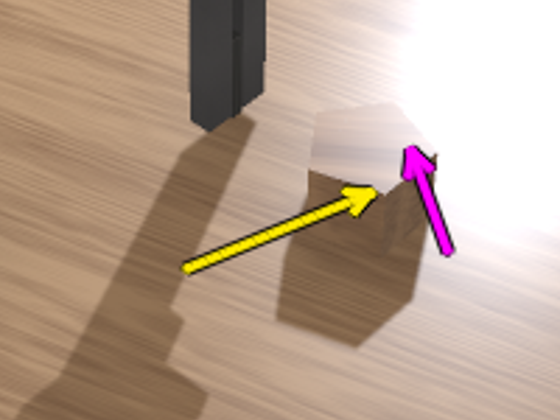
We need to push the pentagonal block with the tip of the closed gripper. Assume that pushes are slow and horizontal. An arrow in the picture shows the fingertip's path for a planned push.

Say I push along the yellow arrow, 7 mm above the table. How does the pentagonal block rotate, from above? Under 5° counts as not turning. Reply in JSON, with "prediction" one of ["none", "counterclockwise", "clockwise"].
{"prediction": "none"}
